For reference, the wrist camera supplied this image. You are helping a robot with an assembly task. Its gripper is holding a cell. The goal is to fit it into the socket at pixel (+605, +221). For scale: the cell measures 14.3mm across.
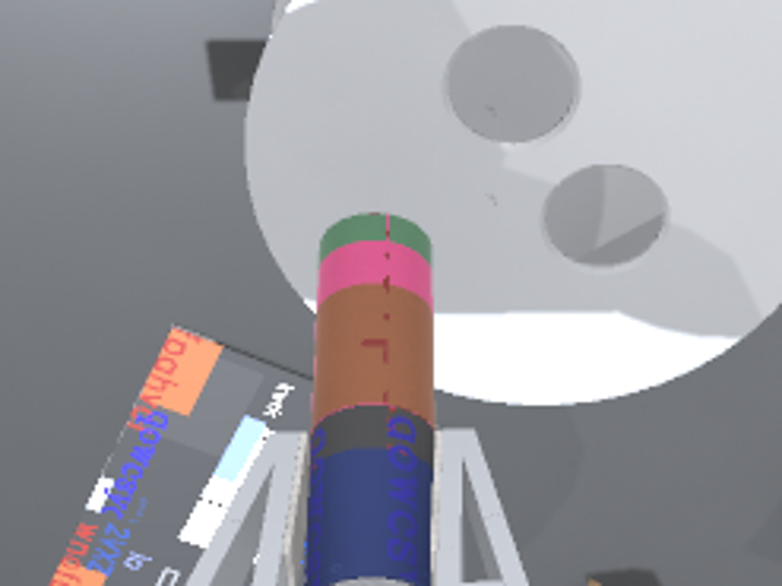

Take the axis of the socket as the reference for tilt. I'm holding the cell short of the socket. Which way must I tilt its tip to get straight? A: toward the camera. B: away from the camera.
B

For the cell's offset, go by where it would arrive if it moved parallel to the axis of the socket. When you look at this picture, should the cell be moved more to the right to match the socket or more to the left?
right

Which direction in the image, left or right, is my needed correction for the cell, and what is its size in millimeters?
Right, 31 mm

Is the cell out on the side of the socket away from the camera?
No

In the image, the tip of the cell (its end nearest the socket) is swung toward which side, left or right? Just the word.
left

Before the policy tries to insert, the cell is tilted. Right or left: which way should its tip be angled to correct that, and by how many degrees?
Right, 2 degrees
